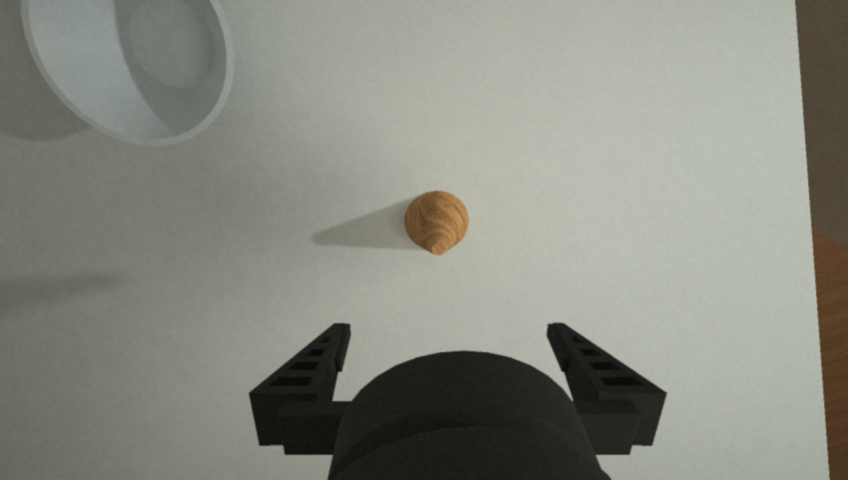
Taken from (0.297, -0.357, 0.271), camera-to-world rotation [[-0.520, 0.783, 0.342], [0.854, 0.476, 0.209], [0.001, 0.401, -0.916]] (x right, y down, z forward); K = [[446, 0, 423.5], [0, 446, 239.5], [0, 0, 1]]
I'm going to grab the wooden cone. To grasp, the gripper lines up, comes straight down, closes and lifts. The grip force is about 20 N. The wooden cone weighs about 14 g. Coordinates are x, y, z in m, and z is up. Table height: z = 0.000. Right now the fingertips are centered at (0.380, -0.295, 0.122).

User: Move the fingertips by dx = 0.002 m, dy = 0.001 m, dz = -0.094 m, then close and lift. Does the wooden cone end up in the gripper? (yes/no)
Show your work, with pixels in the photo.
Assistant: Open fingertips: (374, 239) and (506, 239)
Their height above the table: 0.028 m
Way in: clear.
The fingers overlap it by 0.015 m from their tips.
Width at the pads: 0.018 m
Once gripped, the pads press on it about 20° from head-on.
Weight: about 14 g
Center of mass: (437, 229), 0.000 m horizontally from the middle of where it's gripped
The pads can hold that.
Answer: yes

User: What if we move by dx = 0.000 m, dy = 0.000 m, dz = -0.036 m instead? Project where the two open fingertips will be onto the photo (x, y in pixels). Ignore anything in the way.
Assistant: (362, 284) and (527, 284)

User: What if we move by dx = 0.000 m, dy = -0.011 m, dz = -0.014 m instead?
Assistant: (331, 298) and (517, 298)
